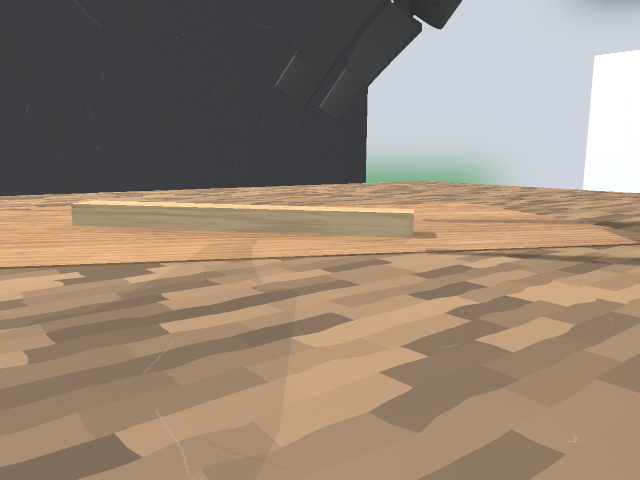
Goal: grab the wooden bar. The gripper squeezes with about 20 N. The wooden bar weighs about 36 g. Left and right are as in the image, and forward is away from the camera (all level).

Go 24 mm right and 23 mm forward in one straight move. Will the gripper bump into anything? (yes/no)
no
